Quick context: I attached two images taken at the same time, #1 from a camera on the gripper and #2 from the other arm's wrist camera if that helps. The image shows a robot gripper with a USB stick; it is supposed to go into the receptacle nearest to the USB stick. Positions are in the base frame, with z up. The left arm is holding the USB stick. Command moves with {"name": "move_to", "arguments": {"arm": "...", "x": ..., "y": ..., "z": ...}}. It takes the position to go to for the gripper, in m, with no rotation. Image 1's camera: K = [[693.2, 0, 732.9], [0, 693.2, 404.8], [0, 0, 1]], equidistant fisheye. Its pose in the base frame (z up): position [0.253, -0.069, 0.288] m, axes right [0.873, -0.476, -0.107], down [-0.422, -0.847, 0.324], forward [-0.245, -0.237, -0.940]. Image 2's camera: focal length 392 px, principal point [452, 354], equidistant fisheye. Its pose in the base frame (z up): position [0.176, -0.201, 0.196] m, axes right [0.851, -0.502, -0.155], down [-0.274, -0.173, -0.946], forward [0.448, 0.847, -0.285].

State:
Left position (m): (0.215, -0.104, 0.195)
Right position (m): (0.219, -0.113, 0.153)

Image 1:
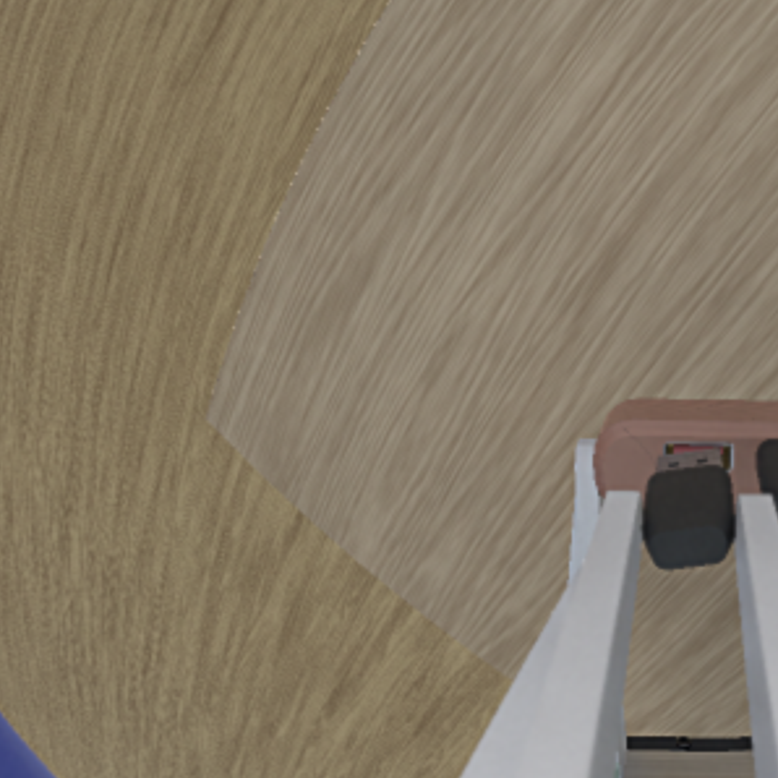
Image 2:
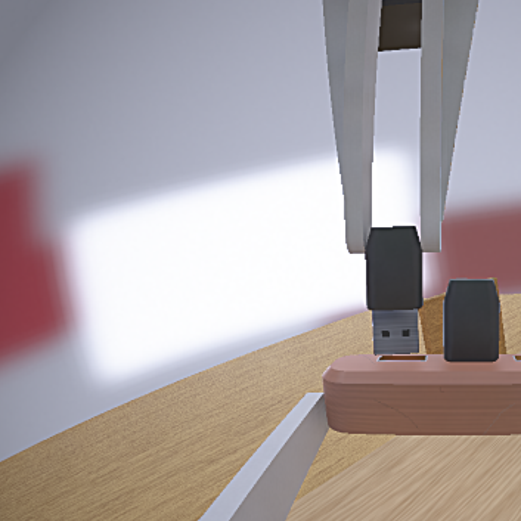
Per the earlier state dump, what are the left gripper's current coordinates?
(0.215, -0.104, 0.195)
